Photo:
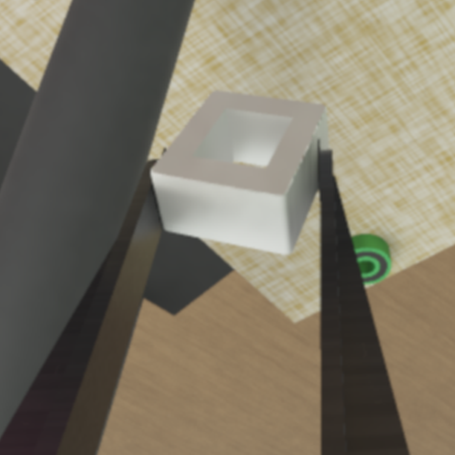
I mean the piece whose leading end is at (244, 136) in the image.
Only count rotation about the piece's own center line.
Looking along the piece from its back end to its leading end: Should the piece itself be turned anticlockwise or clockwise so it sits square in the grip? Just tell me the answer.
clockwise

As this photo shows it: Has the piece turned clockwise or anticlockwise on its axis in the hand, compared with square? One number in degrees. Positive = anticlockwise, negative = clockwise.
-17

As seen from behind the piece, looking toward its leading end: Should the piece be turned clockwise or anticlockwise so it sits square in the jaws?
clockwise

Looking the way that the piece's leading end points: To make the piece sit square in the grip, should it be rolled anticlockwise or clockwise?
clockwise
